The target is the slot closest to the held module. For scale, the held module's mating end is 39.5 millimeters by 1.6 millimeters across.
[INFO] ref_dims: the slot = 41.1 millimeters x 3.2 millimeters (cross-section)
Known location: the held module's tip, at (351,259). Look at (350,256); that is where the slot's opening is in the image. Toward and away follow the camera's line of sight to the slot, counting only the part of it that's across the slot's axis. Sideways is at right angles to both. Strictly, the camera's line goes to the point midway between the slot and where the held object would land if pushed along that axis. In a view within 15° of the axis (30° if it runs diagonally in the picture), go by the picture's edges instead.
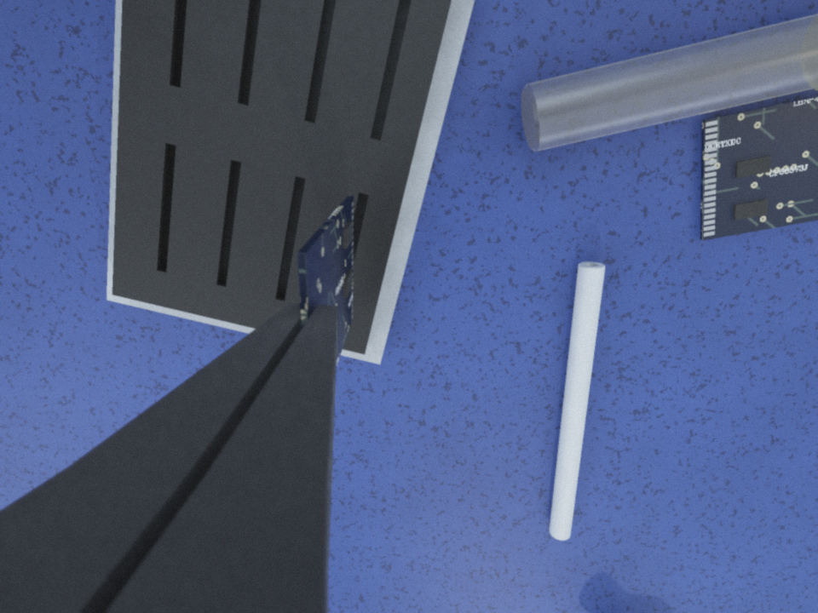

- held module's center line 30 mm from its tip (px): (334,293)
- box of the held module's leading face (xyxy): [348, 195, 353, 317]
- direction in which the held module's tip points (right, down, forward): [0.04, -0.39, 0.92]
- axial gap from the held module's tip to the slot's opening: 5.6 mm
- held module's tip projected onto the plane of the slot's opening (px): (353,255)

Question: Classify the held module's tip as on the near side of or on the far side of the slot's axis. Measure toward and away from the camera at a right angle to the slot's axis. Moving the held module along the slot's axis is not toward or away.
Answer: near side

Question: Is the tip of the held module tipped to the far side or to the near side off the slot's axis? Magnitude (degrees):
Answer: near side, 2°

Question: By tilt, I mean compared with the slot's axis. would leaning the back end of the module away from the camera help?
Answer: no

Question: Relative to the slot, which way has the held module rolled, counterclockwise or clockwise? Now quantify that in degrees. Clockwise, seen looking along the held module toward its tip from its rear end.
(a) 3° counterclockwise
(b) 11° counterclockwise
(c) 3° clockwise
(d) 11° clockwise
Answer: b
